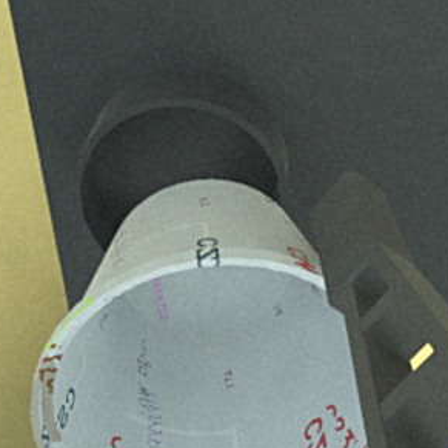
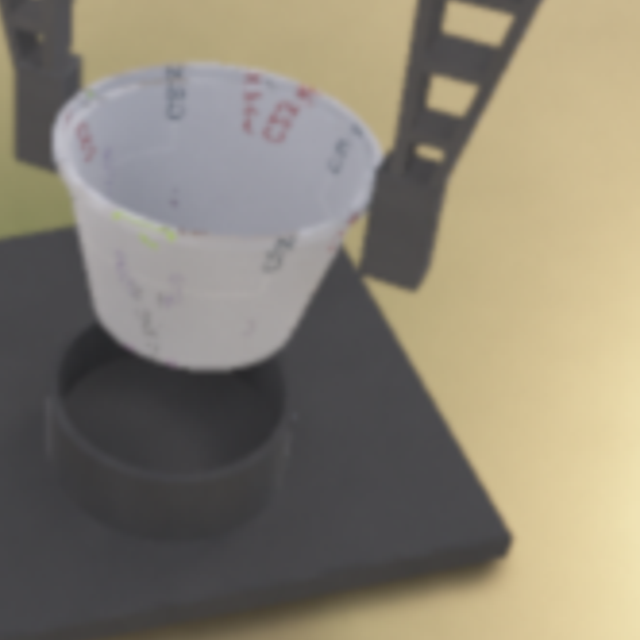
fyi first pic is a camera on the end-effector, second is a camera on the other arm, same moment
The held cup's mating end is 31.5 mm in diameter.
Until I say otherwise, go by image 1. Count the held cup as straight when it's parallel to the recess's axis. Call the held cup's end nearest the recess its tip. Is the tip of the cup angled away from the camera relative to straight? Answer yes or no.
no

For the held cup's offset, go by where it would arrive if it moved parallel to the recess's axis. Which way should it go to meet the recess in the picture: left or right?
Left

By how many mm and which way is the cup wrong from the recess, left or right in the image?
6.0 mm right

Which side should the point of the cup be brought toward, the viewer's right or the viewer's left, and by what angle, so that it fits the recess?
The viewer's right, 8°

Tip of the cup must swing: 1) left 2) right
2

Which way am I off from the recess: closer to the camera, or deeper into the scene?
Deeper into the scene.

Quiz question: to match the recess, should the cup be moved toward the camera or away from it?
Toward it

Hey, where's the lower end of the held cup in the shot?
(205, 260)

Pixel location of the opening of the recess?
(180, 199)

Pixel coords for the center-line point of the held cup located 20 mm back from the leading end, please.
(214, 350)

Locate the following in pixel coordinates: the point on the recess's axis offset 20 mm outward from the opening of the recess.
(168, 264)

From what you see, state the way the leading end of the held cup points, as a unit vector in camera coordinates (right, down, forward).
[-0.08, -0.36, 0.93]

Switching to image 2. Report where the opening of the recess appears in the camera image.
(170, 385)

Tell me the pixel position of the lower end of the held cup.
(193, 304)

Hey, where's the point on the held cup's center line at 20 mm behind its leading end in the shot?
(208, 202)

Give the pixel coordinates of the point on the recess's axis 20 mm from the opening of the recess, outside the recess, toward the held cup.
(178, 299)

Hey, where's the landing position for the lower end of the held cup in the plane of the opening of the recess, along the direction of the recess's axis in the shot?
(188, 358)

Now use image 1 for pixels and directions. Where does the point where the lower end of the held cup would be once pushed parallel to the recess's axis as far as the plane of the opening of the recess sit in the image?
(210, 220)

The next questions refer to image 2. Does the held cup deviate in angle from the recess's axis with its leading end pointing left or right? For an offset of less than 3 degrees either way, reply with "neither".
neither

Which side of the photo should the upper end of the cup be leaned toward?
The left.

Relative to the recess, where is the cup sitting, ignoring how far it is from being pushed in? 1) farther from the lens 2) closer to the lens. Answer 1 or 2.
1

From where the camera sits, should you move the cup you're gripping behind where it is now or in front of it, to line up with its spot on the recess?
In front
